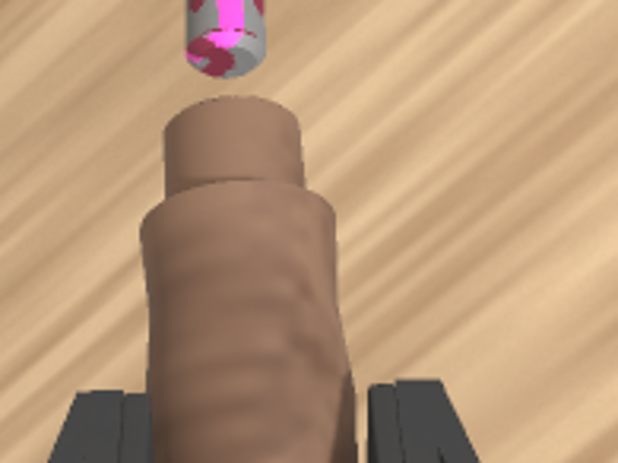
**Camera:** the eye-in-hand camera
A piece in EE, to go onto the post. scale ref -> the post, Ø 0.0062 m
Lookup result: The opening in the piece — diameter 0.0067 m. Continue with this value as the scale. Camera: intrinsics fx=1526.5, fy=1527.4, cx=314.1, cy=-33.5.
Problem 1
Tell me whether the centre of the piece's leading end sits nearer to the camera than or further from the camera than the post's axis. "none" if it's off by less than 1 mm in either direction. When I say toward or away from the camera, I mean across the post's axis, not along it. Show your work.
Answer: Leading end at (231,130), post at (225,62)
Gap along the axis ≈ 2.1 mm
Pushed straight on, it lands at (231,107)
Its miss has a component of 45.2 px further from the camera
Scale that way ≈ 6.86 px/mm
Offset = 45.2 / 6.86 = 6.6 mm
Final answer: Further

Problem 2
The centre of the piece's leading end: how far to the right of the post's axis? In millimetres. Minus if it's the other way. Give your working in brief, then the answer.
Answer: Leading end at (231,130), post at (225,62)
Gap along the axis ≈ 2.1 mm
Pushed straight on, it lands at (231,107)
Its miss has a component of 4.8 px to the right
Scale that way ≈ 12.86 px/mm
Offset = 4.8 / 12.86 = 0.4 mm
Final answer: 0.4

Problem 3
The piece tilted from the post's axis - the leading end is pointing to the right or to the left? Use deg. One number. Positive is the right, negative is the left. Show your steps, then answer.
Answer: Leading end at (231,130)
20 mm back along its center line: (248,373)
If it were straight, that would be at (235,374)
The difference has a component of 13.0 px to the right
At about 14.09 px/mm, that's 13.0 / 14.09 = 0.9 mm
Its tail end leans asin(0.9 / 20) = 3° that way, so its leading end points to the left
Final answer: -3

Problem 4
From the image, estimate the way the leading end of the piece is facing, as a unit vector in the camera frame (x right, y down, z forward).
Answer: [-0.09, -0.80, 0.59]

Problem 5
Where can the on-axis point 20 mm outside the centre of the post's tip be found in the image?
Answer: (229,308)

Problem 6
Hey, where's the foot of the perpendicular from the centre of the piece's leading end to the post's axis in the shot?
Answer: (226,85)
